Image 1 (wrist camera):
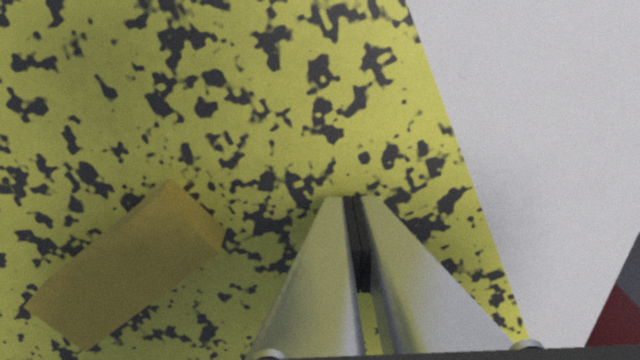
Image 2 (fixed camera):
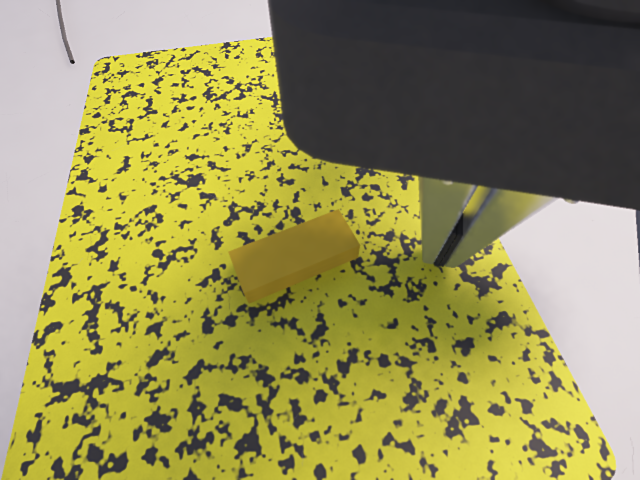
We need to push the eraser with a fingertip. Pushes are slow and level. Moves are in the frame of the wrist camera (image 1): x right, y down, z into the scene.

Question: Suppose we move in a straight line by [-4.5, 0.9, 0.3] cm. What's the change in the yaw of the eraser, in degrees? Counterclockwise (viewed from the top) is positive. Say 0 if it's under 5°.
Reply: 0

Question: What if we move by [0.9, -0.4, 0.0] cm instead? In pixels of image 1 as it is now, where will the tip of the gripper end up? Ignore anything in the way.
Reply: [382, 202]

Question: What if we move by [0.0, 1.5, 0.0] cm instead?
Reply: [351, 265]
